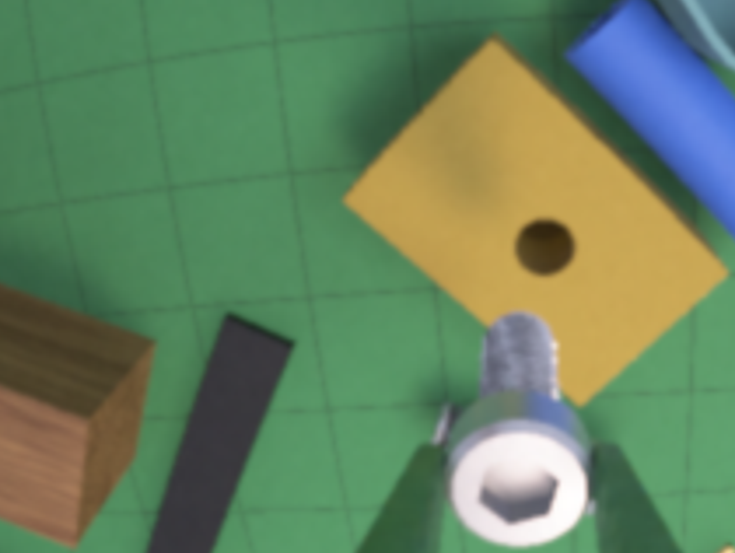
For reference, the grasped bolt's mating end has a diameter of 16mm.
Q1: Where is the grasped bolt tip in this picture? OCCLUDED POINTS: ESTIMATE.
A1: [518, 343]

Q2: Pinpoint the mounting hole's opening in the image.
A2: [545, 247]

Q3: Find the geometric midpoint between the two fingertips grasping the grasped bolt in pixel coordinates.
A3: [518, 460]

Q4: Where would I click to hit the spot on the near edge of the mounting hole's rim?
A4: [543, 218]

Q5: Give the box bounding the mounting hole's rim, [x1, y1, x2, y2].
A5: [514, 218, 575, 276]

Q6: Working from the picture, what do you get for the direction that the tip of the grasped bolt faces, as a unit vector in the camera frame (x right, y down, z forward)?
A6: [0.00, -0.46, 0.89]

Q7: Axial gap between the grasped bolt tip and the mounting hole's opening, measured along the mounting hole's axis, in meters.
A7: Unclear at this size: roughly 0.0260 to 0.0510 m. A closer look would help.

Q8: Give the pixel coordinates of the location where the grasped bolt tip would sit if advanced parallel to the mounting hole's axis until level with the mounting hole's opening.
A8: [518, 277]

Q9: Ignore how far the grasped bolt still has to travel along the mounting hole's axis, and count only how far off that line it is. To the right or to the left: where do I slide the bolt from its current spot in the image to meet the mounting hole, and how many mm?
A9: To the right, 7.4 mm

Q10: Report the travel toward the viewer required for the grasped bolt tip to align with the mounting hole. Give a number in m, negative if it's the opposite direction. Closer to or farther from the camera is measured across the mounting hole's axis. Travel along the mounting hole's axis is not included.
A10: +0.0081

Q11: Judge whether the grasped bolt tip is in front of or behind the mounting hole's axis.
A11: behind
